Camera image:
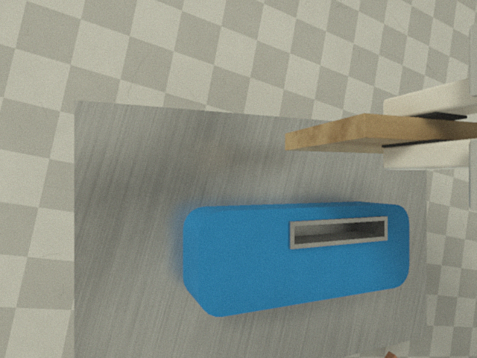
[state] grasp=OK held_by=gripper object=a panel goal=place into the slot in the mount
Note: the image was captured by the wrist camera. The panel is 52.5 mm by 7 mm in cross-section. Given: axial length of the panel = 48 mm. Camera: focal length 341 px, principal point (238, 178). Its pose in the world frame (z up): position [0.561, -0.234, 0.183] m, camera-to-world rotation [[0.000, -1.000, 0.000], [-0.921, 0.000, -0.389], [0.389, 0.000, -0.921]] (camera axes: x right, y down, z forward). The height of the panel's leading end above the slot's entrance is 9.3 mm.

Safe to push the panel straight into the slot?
No. Swing the panel's rear end 2° to the far side, pivoting on its leading end. Move the panel 40.1 mm toward the bottom of the picture and 12.3 mm to the far side. Then push it straight in.
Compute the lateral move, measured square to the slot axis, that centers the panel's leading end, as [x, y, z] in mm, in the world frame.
[-40.6, -10.3, 0.0]
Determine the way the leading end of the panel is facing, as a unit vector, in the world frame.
[0.00, -0.04, -1.00]
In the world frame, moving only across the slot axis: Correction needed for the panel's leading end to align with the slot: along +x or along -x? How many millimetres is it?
40.6 mm -x
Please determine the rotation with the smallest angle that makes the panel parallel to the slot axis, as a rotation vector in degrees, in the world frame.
[3, 0, 0]
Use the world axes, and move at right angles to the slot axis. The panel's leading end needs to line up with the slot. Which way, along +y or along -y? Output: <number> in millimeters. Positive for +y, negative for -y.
-10.3
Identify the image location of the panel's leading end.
(337, 144)
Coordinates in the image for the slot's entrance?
(342, 231)
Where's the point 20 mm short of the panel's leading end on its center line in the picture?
(369, 139)
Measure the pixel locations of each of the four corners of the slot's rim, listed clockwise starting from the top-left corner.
(294, 226), (384, 220), (384, 236), (294, 244)
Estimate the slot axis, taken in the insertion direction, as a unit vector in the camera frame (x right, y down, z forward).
[-0.39, 0.00, 0.92]
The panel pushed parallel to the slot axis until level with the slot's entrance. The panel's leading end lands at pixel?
(324, 146)
